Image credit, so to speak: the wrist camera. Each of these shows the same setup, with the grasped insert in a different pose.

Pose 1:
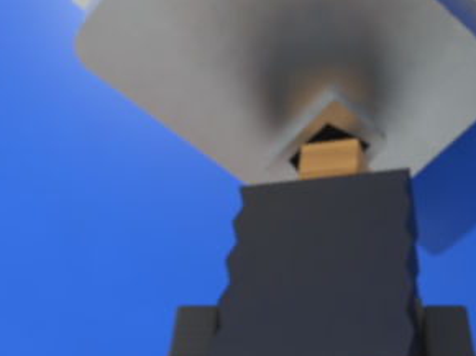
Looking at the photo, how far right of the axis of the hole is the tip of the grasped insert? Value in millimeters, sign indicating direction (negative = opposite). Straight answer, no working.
1.7

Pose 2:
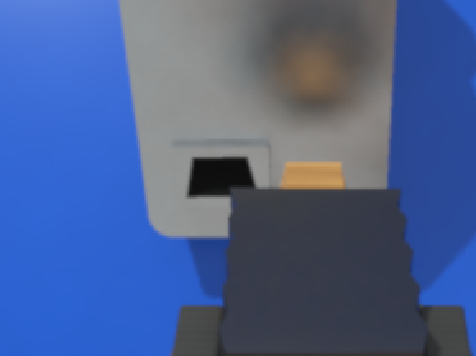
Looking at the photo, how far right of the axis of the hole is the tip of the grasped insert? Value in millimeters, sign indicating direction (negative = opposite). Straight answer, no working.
21.3

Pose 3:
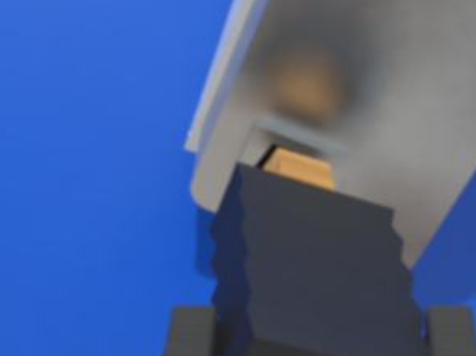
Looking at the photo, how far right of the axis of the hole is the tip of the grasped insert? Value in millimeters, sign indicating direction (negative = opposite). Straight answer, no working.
1.3

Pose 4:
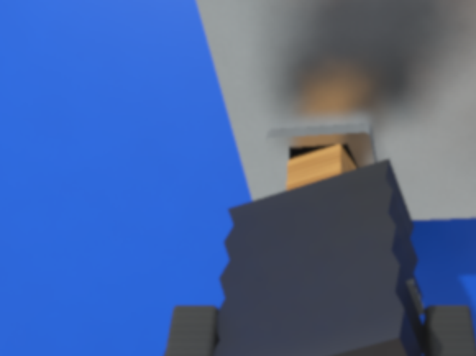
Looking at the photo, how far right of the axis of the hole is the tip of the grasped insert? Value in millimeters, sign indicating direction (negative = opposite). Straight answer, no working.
0.0

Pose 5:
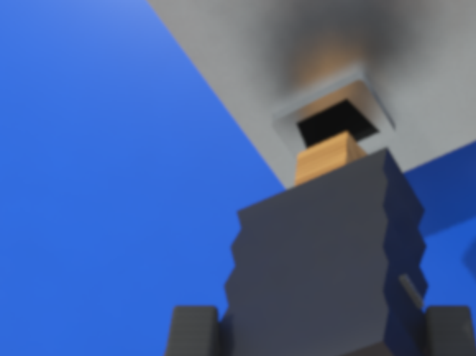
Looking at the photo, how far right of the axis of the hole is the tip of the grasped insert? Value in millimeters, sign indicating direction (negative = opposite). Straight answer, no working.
0.3

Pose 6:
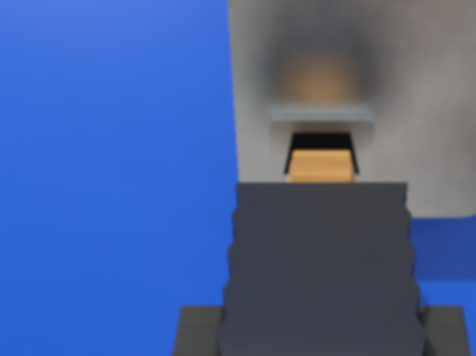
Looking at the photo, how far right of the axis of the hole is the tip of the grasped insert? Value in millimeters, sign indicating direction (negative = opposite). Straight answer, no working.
0.0

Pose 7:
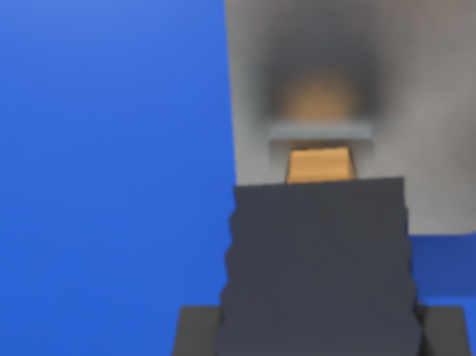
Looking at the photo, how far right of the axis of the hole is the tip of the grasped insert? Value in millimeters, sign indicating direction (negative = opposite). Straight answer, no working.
0.0

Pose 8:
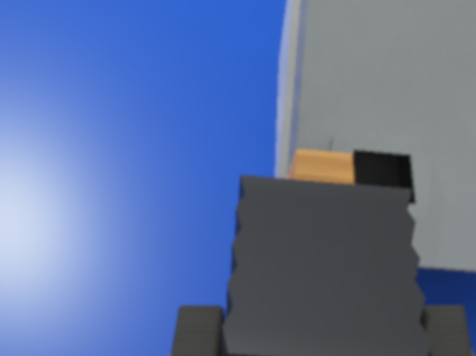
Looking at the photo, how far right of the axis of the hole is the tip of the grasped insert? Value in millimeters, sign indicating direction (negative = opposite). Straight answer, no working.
-13.9
